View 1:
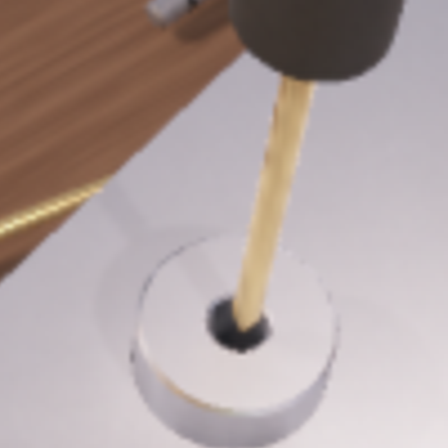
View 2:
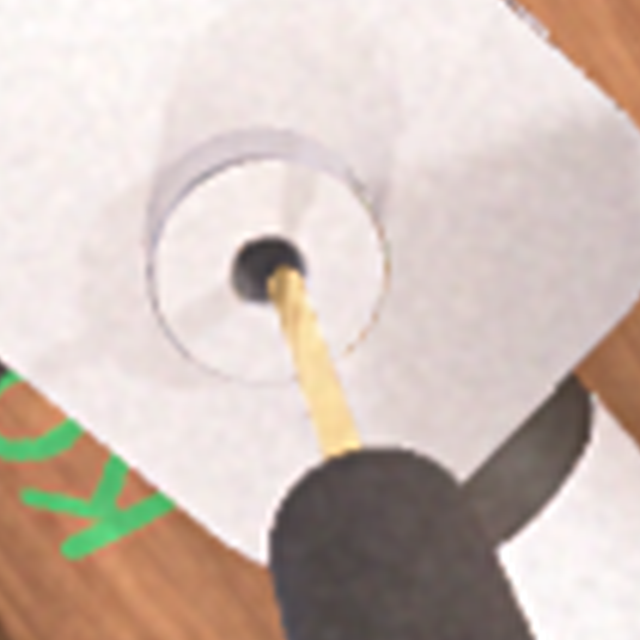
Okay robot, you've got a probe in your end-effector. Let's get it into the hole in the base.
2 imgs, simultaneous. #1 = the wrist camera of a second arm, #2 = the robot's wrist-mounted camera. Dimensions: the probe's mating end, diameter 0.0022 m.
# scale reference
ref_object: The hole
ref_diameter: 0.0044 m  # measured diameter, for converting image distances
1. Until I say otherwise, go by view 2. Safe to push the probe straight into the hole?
Yes. It's lined up and straight, so guide it straight in.
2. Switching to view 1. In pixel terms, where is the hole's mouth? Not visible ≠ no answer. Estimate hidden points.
(239,322)
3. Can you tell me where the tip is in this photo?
(242,330)
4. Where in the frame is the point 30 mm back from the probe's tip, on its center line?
(291,111)
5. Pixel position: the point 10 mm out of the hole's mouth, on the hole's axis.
(253,257)
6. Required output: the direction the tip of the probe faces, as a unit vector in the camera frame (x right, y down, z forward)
[-0.24, 0.37, 0.90]
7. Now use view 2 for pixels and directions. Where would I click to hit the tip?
(280,270)
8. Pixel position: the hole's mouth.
(268,273)
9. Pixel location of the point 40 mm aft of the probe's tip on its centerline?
(373,540)
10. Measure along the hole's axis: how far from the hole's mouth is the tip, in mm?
0 mm
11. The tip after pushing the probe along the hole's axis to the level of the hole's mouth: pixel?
(280,269)
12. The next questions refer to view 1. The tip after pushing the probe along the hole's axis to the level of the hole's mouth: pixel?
(242,331)
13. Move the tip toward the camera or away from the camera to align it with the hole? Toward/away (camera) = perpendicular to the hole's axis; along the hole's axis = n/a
Away
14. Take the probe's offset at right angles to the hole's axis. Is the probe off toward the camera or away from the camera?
toward the camera
